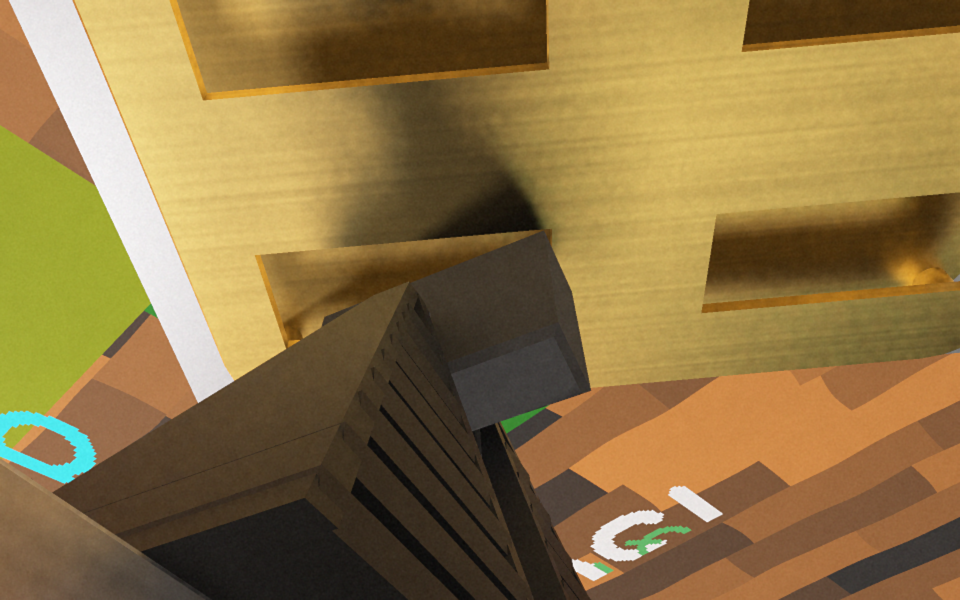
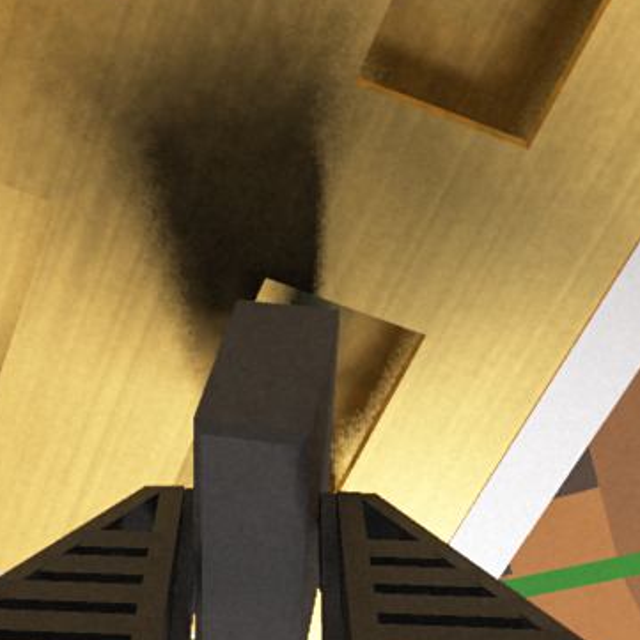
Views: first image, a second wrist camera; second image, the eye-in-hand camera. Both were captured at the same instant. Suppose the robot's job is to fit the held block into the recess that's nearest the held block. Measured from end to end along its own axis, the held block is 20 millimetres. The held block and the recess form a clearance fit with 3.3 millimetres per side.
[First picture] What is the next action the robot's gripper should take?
Swing the held block's back end 3° right and 7° away from the camera, pivoting on its leading end. Twist it 20° clockwise, as seen from its back end. Move the held block 0.004 m left. Then guide it straight in.
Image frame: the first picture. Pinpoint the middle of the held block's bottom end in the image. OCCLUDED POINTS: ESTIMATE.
[447, 300]
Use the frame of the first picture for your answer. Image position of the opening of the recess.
[411, 292]
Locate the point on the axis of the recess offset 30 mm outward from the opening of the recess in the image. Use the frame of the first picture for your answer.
[404, 491]
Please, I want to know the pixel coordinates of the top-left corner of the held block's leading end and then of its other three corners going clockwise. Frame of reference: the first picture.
[334, 315], [539, 235], [562, 284], [364, 359]
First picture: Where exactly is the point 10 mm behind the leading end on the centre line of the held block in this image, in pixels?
[443, 349]
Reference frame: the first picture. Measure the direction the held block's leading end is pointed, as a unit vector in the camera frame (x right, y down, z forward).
[0.00, -0.54, 0.84]
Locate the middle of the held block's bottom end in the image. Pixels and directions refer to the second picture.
[284, 433]
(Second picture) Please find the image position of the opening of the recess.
[274, 451]
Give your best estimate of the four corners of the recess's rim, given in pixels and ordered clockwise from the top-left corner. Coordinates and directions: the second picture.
[265, 278], [426, 335], [281, 598], [141, 553]
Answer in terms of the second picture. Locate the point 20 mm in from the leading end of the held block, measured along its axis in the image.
[246, 573]
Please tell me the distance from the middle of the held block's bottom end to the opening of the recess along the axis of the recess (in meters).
0.003 m
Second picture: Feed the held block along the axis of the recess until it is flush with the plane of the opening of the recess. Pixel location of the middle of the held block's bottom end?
[285, 415]
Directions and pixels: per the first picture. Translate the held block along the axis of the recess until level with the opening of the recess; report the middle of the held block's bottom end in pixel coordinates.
[446, 285]
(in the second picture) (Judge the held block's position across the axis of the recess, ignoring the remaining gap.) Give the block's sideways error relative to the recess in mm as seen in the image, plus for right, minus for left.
+1 mm
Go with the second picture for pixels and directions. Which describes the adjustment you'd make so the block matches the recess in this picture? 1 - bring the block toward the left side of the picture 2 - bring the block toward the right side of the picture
1
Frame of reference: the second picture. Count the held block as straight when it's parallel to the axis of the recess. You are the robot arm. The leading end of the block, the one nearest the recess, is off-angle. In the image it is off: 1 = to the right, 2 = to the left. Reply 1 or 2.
1
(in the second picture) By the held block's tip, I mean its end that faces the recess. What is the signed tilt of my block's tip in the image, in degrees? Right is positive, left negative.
7°
